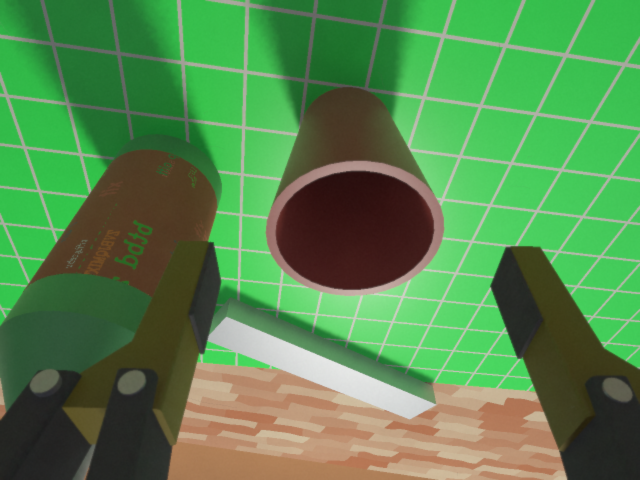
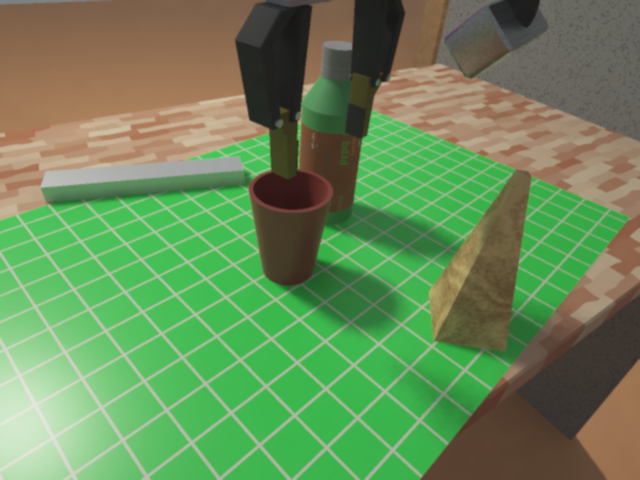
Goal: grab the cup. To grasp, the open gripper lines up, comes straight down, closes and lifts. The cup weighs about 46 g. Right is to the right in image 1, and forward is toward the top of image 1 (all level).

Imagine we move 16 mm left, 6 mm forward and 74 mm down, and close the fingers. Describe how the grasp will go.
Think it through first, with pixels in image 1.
Open fingertips: (209, 111) and (401, 114)
Their height above the table: 45 mm
Way in: a finger hits the cup at (413, 182).
Answer: A finger hits the cup on the way in.
